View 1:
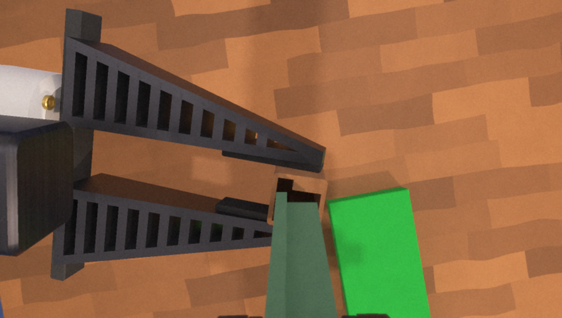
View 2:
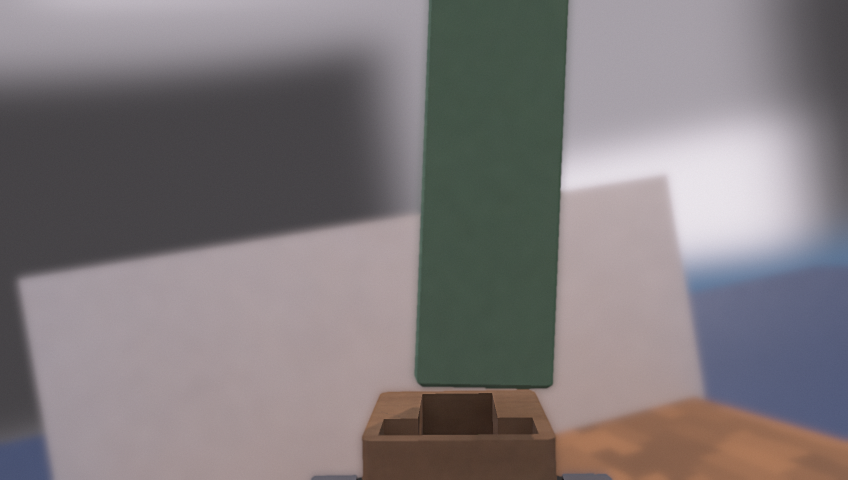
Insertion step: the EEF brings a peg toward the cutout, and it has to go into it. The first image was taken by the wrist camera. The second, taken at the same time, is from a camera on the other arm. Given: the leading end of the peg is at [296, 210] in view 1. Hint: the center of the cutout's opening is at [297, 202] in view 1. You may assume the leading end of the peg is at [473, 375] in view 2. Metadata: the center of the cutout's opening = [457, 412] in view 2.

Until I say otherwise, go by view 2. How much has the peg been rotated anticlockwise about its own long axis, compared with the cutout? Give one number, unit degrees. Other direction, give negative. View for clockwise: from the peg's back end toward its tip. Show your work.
Across its tip, its midline runs from [415, 374] to [530, 376]
Matched to the cutout, that would run from [415, 372] to [531, 378]
So it's rolled about 8° anticlockwise
Answer: 8

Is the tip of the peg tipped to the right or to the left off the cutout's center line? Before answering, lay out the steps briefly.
Tip at [473, 375]
30 mm back along its center line: [486, 56]
If it were straight, that would be at [466, 54]
The difference has a component of 19.6 px to the right
At about 10.73 px/mm, that's 19.6 / 10.73 = 1.8 mm
Its back end leans asin(1.8 / 30) = 3° that way, so its tip points to the left
Answer: left

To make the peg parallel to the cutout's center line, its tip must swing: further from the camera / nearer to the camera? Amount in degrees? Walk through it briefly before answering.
Tip at [473, 375]
30 mm back along its center line: [486, 56]
If it were straight, that would be at [466, 54]
The difference has a component of 1.9 px further from the camera
At about 2.63 px/mm, that's 1.9 / 2.63 = 0.7 mm
Its back end leans asin(0.7 / 30) = 1° that way, so its tip points nearer to the camera
Answer: 1° further

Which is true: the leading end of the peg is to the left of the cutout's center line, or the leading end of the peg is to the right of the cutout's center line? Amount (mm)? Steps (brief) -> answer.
Tip at [473, 375], cutout at [457, 412]
Gap along the axis ≈ 3.4 mm
Pushed straight in, it lands at [474, 411]
Its miss has a component of 16.7 px to the right
Scale that way ≈ 10.61 px/mm
Offset = 16.7 / 10.61 = 1.6 mm
Answer: 1.6 mm right
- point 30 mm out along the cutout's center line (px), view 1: [297, 236]
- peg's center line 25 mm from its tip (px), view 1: [298, 247]
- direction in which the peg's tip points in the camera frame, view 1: [0.02, -0.24, 0.97]
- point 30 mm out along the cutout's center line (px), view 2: [450, 92]
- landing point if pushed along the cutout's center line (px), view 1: [296, 207]
